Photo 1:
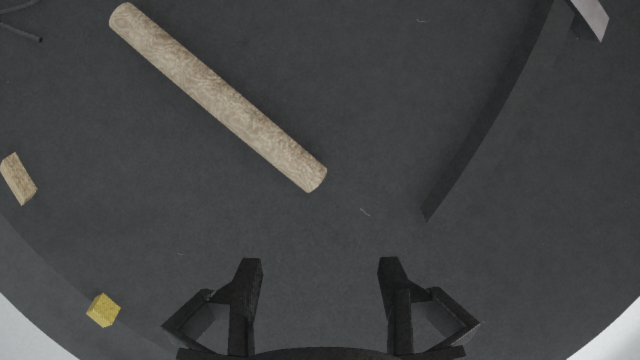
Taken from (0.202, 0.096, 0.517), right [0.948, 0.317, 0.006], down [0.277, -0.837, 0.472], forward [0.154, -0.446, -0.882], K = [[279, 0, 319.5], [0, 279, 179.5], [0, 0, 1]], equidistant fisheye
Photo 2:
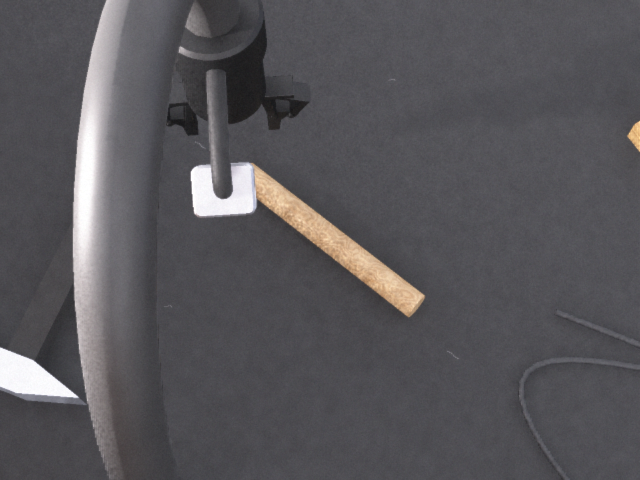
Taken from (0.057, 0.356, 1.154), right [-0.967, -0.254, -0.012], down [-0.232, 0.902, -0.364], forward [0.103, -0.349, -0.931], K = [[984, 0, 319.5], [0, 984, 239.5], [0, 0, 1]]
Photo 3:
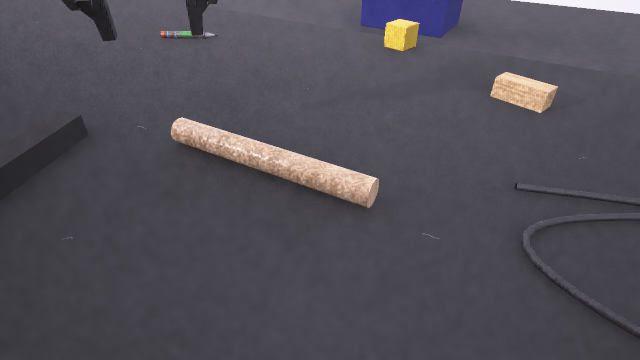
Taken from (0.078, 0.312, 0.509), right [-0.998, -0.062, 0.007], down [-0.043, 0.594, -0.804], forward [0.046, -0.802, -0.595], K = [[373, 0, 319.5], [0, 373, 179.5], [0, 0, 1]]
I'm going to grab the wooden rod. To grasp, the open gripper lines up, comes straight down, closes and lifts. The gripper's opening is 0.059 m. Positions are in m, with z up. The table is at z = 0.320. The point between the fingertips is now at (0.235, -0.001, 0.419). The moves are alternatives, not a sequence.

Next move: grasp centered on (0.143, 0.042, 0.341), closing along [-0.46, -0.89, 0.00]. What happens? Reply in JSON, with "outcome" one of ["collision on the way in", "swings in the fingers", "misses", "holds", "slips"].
{"outcome": "slips"}

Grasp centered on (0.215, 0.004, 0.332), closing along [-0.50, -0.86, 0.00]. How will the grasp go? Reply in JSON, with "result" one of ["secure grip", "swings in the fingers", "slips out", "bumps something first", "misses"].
{"result": "secure grip"}

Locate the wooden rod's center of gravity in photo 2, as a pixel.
(328, 238)

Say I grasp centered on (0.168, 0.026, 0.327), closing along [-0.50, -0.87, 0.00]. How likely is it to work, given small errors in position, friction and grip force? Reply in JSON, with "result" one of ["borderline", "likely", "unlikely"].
{"result": "likely"}

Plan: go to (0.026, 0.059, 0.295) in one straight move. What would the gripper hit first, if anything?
The wooden rod

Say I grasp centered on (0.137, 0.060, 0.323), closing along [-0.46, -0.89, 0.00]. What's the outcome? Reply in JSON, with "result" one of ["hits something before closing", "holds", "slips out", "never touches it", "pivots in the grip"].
{"result": "holds"}
